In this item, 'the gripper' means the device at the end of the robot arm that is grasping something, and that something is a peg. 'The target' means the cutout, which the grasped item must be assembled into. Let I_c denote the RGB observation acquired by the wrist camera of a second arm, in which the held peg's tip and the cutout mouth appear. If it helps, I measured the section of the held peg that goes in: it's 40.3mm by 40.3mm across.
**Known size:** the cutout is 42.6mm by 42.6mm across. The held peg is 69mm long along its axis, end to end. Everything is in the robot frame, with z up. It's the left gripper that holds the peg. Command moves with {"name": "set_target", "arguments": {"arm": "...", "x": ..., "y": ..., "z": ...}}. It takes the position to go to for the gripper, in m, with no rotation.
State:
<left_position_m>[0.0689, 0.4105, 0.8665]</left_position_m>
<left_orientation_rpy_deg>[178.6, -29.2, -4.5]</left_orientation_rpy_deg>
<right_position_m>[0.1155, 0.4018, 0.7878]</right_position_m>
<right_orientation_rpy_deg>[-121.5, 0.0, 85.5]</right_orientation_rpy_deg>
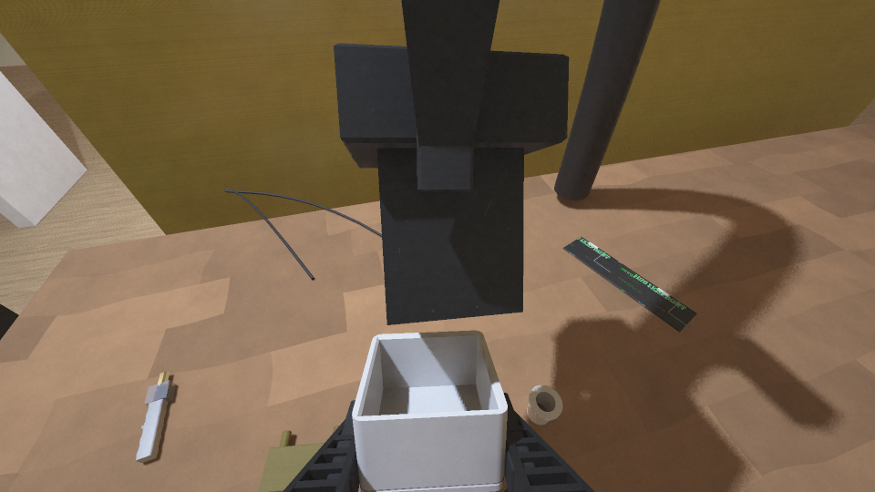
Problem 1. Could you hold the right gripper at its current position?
{"name": "set_target", "arguments": {"arm": "right", "x": 0.1155, "y": 0.4018, "z": 0.7878}}
